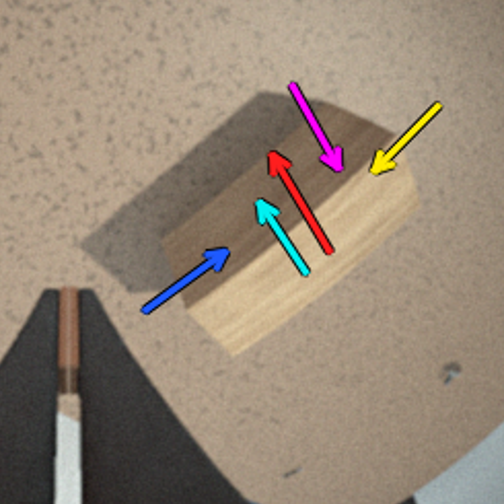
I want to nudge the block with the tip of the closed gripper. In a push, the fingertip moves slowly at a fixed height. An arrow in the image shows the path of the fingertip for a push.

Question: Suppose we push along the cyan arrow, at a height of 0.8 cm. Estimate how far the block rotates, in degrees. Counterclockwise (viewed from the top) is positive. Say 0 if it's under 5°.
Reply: -39
